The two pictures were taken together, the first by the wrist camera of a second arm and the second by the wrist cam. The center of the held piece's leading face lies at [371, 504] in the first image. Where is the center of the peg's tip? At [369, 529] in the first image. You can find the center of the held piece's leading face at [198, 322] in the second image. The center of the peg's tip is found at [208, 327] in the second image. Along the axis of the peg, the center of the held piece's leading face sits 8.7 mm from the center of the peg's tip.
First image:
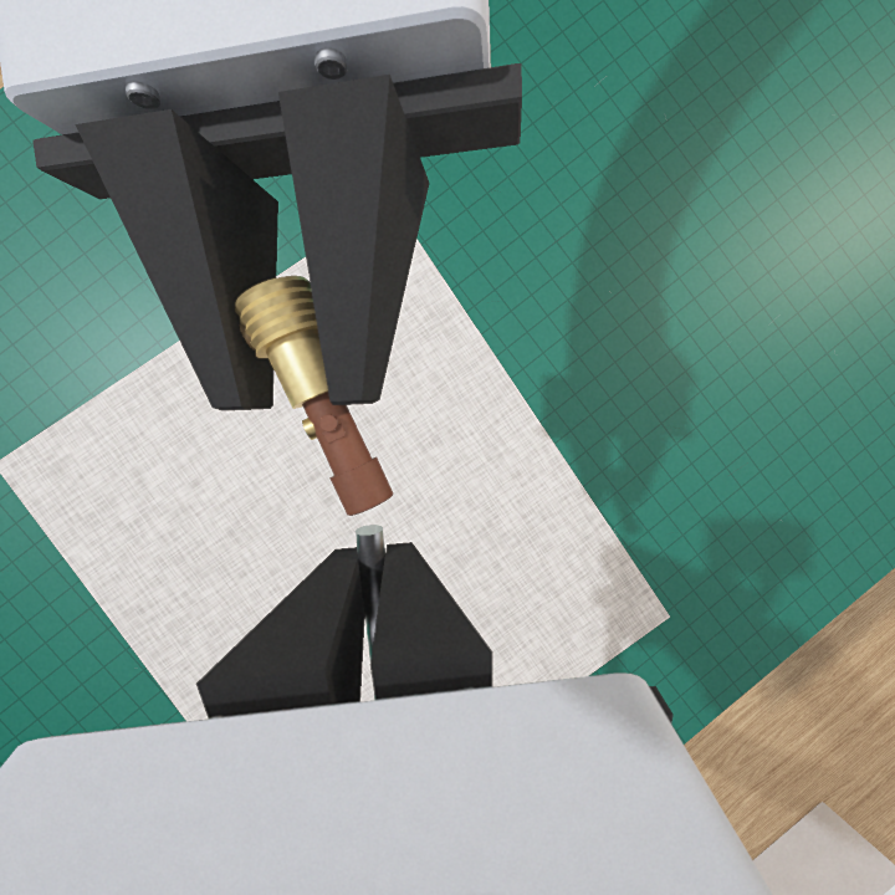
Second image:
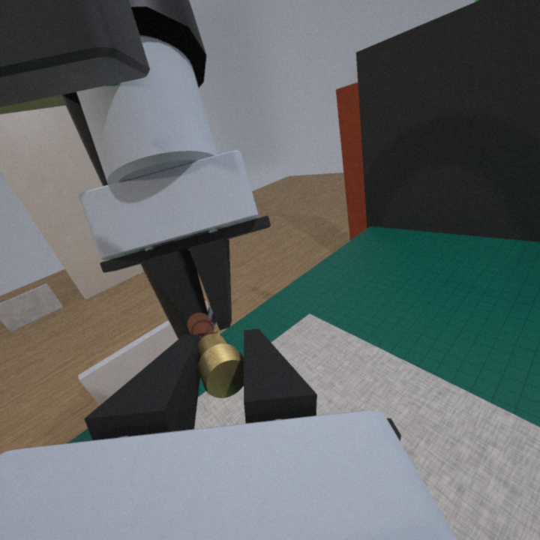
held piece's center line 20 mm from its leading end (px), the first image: [331, 419]
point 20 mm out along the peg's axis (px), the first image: [360, 447]
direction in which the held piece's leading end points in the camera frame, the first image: [0.40, 0.91, 0.12]
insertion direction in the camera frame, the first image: [0.06, 0.97, 0.22]
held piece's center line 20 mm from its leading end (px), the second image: [208, 341]
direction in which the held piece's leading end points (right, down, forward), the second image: [-0.44, -0.27, 0.86]
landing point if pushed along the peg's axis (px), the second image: [200, 315]
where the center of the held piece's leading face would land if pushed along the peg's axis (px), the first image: [374, 542]

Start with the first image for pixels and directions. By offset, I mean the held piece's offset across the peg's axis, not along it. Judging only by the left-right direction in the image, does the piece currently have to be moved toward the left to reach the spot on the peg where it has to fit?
Yes

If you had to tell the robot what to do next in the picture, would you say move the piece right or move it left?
I'd say move it left.

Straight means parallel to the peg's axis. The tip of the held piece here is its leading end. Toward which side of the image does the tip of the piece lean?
Right

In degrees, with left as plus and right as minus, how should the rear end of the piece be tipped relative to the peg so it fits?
-18°

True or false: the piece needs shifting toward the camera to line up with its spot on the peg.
False

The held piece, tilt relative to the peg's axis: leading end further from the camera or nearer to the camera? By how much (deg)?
nearer, 9 degrees

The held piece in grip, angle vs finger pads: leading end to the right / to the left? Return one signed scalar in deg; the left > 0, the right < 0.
-20
